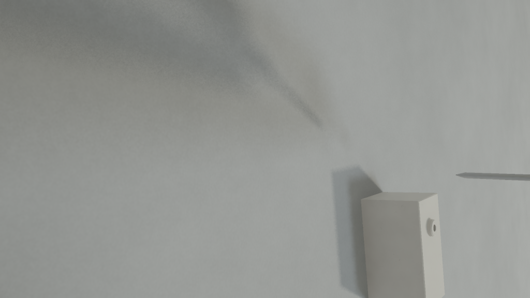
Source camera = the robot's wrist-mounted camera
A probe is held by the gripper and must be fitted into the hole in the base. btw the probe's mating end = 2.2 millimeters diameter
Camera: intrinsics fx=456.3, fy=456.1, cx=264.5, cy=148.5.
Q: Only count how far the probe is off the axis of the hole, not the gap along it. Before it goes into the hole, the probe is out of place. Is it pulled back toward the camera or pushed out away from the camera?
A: Pulled back
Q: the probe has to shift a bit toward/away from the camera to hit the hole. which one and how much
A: away, 5.6 mm
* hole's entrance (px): (434, 227)
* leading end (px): (455, 174)
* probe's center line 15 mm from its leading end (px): (500, 176)
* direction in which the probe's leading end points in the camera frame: [-0.76, 0.00, 0.65]
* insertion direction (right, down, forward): [-0.76, 0.05, 0.64]
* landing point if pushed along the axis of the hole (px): (428, 175)
